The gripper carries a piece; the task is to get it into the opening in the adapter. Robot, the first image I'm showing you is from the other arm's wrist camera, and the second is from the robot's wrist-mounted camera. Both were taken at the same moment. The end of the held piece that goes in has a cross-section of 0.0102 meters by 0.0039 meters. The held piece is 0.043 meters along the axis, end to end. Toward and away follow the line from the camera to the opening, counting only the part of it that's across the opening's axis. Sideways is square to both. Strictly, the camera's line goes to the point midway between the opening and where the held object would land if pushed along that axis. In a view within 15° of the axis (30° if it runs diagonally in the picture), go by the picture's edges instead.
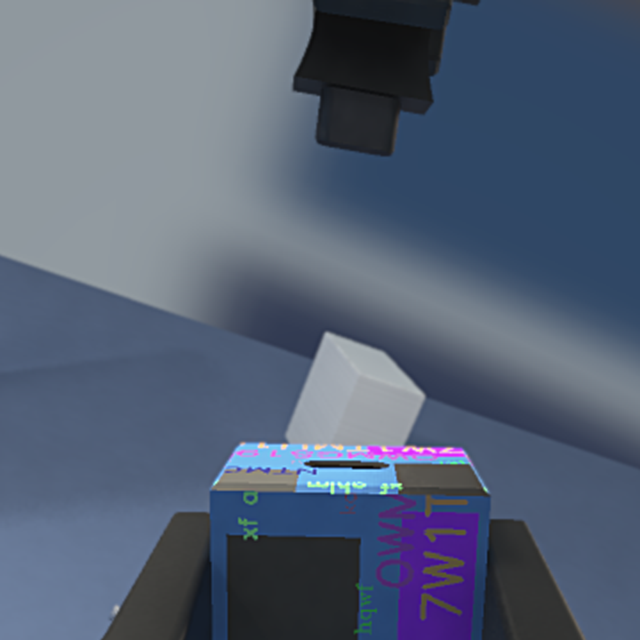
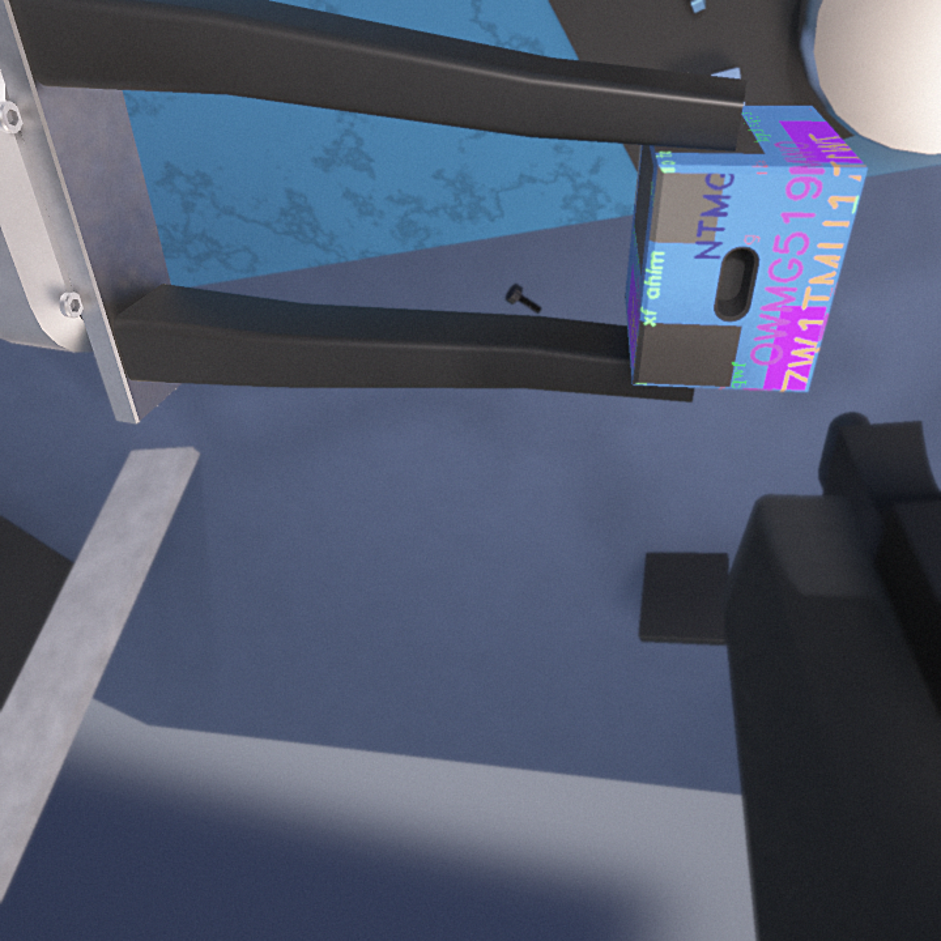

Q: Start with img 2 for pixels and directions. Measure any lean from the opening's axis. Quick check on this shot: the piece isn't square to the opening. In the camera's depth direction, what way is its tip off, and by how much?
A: Toward the camera, 8°

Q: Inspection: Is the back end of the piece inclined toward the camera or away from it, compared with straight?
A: The back end is inclined 8° away from the camera.

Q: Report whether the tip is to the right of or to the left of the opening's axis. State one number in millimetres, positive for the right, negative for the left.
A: 4.4

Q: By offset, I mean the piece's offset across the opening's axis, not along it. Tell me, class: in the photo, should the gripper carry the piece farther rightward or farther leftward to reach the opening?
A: It should carry it farther leftward.

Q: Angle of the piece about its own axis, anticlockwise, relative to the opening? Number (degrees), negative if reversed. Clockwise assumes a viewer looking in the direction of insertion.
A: 5

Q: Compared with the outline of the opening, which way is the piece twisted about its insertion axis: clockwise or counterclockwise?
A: It's twisted counterclockwise.

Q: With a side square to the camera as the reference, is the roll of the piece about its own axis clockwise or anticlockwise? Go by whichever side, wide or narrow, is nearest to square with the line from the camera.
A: Clockwise

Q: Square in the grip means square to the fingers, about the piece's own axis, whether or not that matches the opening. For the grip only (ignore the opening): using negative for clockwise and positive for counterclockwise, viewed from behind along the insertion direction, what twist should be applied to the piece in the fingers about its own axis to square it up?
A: -7°
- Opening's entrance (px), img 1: (346, 464)
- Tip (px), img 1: (354, 148)
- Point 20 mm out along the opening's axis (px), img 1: (349, 311)
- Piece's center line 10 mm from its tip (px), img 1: (365, 64)
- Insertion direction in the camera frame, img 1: [-0.02, 0.96, 0.28]
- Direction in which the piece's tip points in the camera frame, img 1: [-0.15, 0.97, 0.20]
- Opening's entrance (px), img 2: (736, 285)
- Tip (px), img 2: (841, 447)
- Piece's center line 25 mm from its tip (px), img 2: (931, 652)
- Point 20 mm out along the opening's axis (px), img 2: (759, 352)
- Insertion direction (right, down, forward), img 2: [0.11, -0.60, 0.79]
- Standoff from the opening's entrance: 40.0 mm
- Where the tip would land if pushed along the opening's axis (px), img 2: (772, 286)
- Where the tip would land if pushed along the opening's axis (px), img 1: (347, 457)

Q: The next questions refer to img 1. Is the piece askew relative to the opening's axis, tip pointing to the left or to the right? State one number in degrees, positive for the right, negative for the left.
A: -7

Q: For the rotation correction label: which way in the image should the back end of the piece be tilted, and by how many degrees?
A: Left, 7°
